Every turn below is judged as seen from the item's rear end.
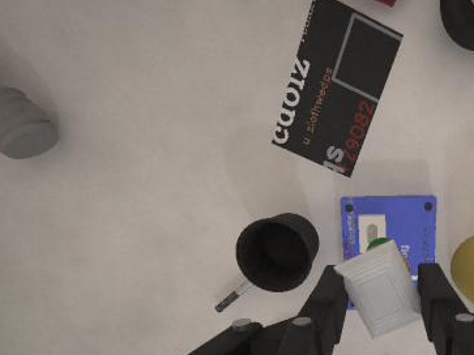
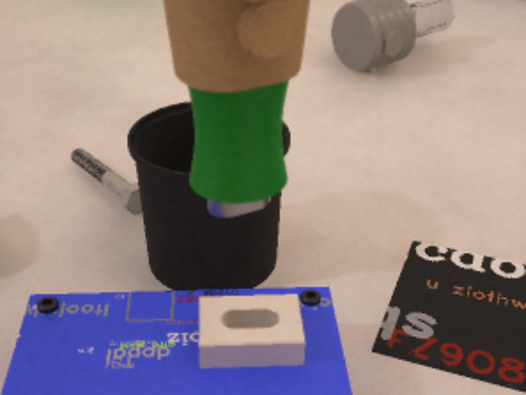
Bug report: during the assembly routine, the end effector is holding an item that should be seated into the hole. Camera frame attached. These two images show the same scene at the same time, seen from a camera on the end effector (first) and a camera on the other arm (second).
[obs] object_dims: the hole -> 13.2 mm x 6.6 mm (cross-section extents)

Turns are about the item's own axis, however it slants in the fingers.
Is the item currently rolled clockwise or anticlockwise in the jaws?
Anticlockwise
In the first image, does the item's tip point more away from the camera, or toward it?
Away
